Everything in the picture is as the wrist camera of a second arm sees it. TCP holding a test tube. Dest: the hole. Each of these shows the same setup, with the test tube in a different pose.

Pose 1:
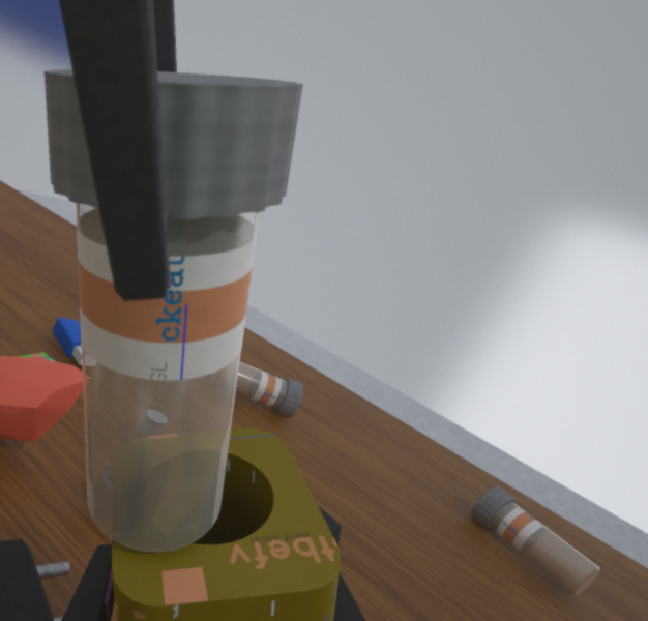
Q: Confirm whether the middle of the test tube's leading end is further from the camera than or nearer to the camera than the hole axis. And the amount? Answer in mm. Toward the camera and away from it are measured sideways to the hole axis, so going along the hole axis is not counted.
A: nearer, 2.7 mm
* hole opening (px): [206, 491]
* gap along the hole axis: 1.5 mm

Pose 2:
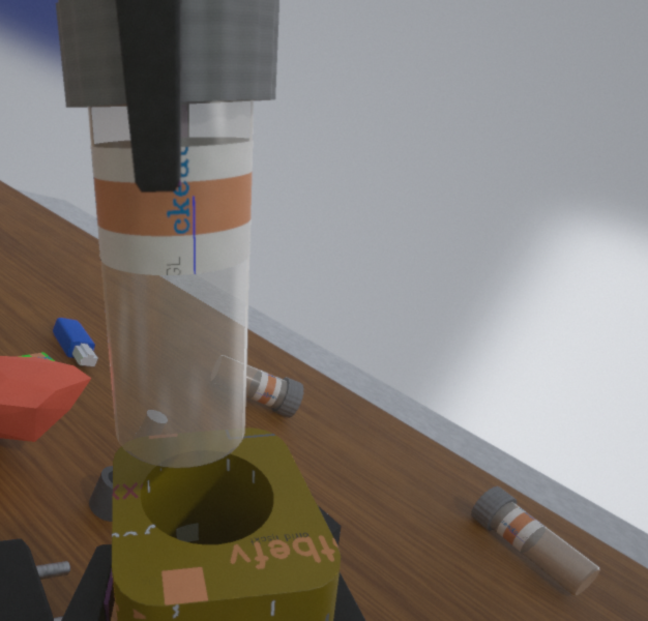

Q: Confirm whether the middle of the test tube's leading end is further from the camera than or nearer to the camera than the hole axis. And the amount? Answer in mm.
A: further, 4.2 mm
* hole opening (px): [206, 491]
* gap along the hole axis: 10.8 mm

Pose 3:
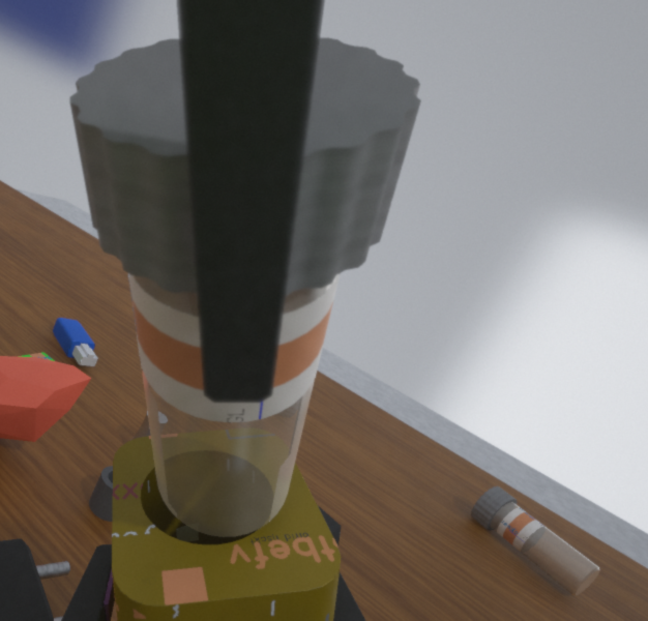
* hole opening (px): [206, 491]
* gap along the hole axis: 4.4 mm

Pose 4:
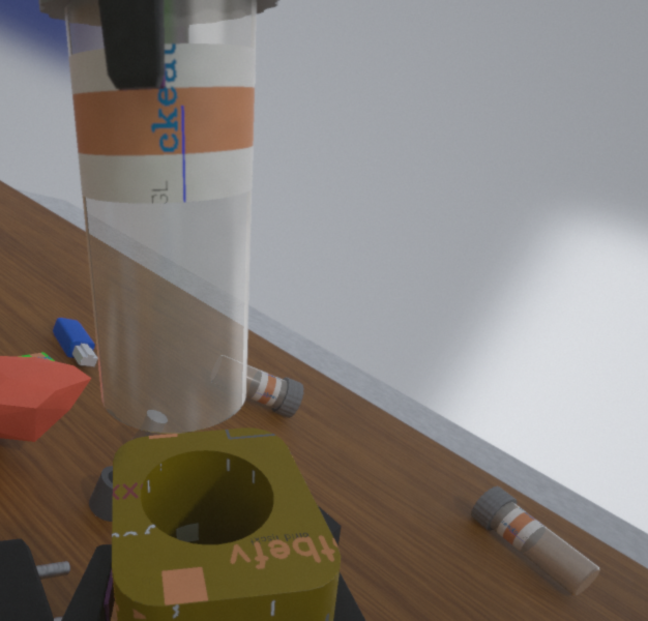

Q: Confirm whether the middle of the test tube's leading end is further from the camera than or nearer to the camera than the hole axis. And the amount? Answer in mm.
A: nearer, 1.7 mm
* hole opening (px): [206, 491]
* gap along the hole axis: 21.8 mm

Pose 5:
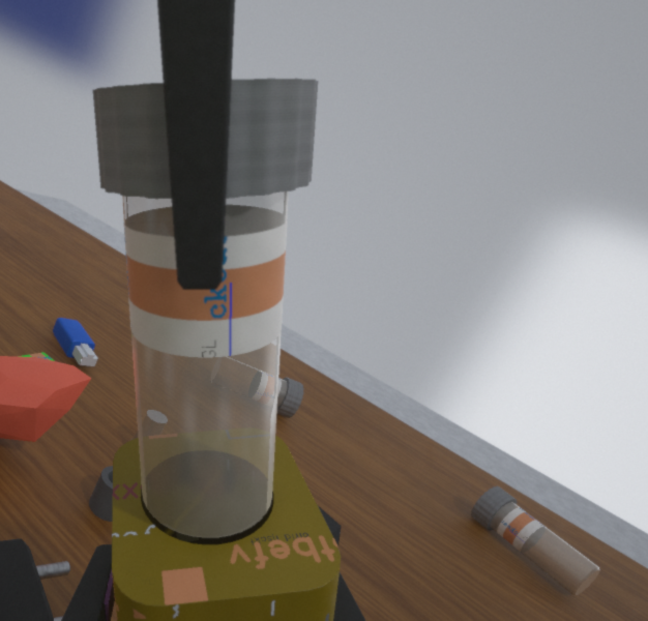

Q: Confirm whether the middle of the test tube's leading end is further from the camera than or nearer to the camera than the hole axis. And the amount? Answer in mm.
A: 0.0 mm
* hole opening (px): [206, 491]
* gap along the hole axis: 0.1 mm

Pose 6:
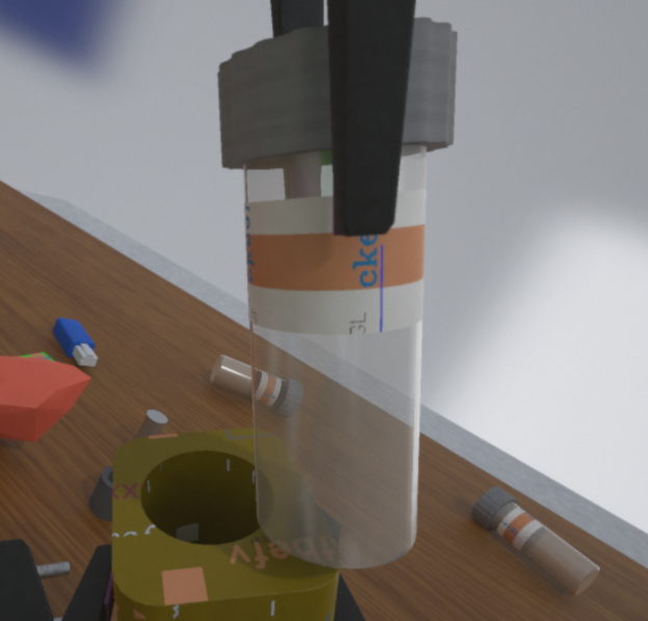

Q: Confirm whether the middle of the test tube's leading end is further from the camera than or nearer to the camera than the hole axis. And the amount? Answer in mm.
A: nearer, 7.9 mm
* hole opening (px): [206, 491]
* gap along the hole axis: 4.1 mm

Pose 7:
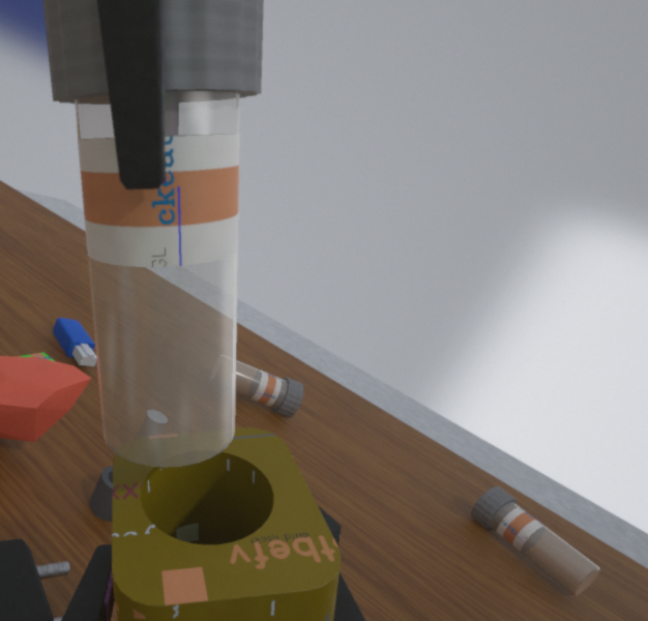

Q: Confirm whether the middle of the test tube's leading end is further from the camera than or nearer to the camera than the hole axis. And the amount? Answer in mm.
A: further, 2.7 mm
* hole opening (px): [206, 491]
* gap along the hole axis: 11.7 mm
